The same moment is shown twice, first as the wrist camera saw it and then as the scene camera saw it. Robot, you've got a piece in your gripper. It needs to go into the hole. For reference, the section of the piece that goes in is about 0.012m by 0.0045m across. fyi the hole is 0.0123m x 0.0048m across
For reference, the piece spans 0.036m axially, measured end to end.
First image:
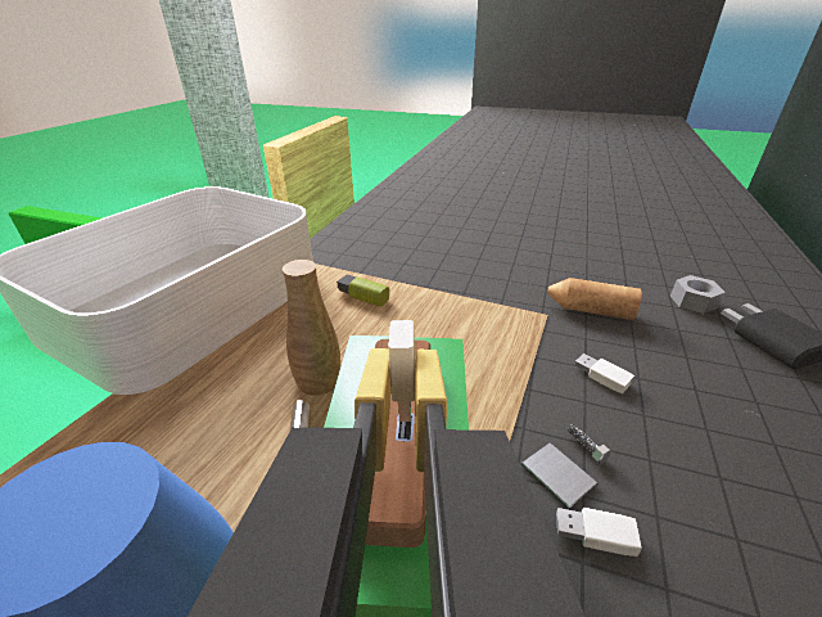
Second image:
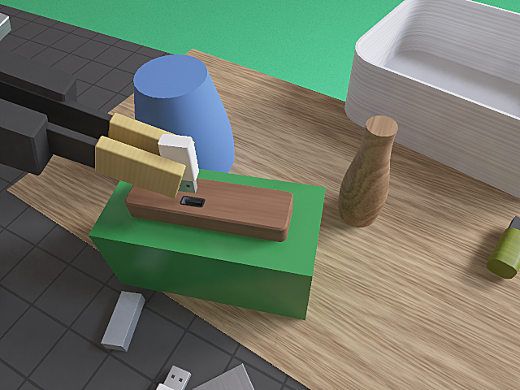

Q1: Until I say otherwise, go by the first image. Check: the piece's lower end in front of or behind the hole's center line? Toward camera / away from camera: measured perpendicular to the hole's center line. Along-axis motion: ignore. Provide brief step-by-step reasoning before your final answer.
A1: The first image: lower end at (405, 410), hole at (405, 426)
The second image: lower end at (186, 189), hole at (192, 201)
Let g be the gap along the axis, d the offset away from the first image's camera, and s the offset to the right in the first image
s ≈ 0.1 mm
In the first image it looks 6.1 mm out along the axis: 0.65 g + 0.76 d = 6.1
In the second image it looks 7.7 mm out along the axis: 0.63 g - 0.33 d - 0.7 s = 7.7
Solving: g = 11.4 mm, d = -1.7 mm
Answer: In front
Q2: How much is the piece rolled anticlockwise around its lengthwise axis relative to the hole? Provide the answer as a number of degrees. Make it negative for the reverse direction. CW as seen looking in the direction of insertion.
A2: 3
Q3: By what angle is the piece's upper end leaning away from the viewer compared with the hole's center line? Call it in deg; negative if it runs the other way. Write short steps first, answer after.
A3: Lower end at (405, 410)
30 mm back along its center line: (402, 348)
If it were straight, that would be at (404, 349)
The difference has a component of 1.3 px away from the viewer
At about 1.87 px/mm, that's 1.3 / 1.87 = 0.7 mm
Its upper end leans asin(0.7 / 30) = 1° that way, so its lower end points toward the viewer
Answer: 1
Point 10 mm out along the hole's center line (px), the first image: (404, 409)
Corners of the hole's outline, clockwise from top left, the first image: (400, 414), (412, 415), (410, 439), (397, 438)
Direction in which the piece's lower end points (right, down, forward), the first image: [0.03, 0.84, 0.54]
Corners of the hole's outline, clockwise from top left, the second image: (183, 196), (203, 200), (201, 206), (181, 203)
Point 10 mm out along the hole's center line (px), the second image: (189, 190)
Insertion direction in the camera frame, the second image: [0.03, 0.62, 0.78]
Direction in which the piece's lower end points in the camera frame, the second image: [0.01, 0.63, 0.77]
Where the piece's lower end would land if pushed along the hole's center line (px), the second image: (189, 201)
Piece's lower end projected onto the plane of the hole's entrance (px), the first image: (405, 430)
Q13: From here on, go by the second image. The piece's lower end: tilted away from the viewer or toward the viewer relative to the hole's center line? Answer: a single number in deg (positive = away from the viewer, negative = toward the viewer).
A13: -1
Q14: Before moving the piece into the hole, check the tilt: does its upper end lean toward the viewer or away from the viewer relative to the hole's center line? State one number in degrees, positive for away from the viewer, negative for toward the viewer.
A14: 1
